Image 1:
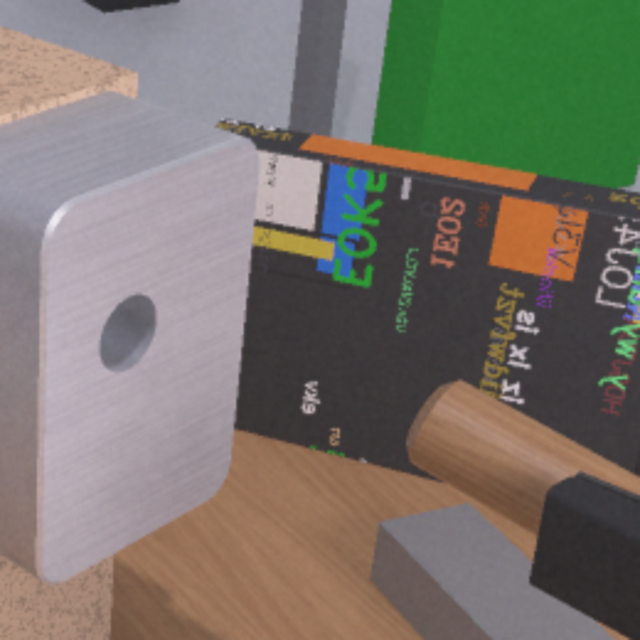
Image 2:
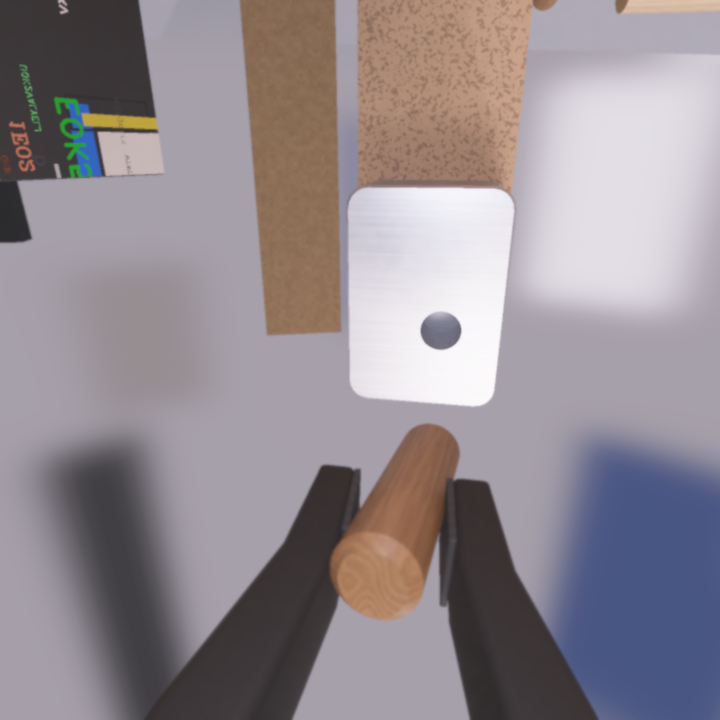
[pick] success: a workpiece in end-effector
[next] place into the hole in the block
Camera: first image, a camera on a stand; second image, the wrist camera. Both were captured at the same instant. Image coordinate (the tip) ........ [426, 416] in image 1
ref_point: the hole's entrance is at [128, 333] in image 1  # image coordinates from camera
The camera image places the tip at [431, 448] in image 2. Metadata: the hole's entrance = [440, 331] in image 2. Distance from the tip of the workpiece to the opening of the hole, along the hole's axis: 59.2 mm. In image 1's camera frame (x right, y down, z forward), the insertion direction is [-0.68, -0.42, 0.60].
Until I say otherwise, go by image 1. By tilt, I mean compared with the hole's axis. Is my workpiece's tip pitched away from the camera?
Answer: No.
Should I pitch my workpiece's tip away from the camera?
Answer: Yes.
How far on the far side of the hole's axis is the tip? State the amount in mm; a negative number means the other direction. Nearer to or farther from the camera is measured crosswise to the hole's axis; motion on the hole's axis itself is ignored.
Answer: -4.8
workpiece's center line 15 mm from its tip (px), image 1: [517, 467]
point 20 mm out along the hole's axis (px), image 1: [216, 375]
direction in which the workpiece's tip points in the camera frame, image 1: [-0.76, -0.51, 0.41]
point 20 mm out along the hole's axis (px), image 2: [439, 352]
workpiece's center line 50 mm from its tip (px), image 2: [376, 574]
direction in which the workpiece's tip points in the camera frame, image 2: [0.29, -0.19, 0.94]
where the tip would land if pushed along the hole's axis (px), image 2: [437, 356]
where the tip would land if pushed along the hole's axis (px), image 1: [133, 283]
